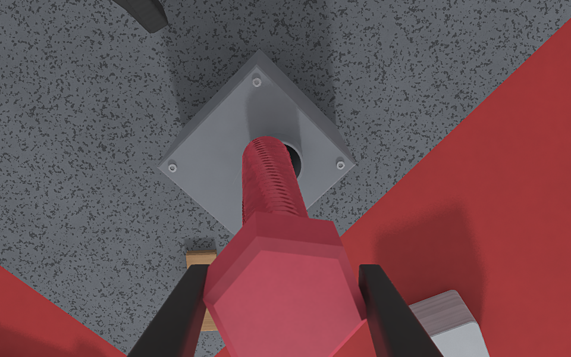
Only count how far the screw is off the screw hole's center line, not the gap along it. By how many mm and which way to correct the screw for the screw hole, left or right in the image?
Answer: 5.2 mm right

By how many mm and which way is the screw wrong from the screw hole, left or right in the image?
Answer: 5.2 mm left

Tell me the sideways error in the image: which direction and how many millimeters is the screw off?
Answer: Left, 5.2 mm

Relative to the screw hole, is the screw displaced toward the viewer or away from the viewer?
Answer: Toward the viewer

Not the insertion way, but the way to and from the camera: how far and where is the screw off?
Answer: 8.2 mm too close to the camera

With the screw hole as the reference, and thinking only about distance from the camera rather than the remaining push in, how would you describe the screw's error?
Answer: Closer to the camera than the target

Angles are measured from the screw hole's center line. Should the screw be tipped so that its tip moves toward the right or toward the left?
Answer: Its tip should move toward the right.
